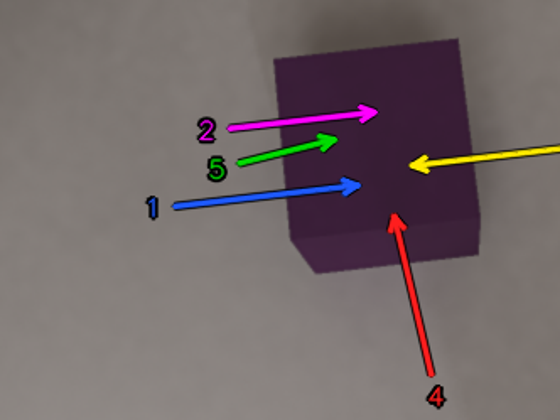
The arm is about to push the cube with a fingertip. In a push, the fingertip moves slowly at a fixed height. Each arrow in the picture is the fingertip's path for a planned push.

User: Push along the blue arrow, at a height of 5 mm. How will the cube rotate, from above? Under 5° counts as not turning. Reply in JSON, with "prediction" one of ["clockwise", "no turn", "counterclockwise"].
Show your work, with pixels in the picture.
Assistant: The push goes from [175, 206] to [357, 185].
In the picture, it goes mostly right.
The center of mass is at [382, 163]. Projected to the push's height, it's at [387, 181].
The push's line passes through the center of mass.
Pushing right, through the center of mass, slides it with almost no turn.
Answer: {"prediction": "no turn"}
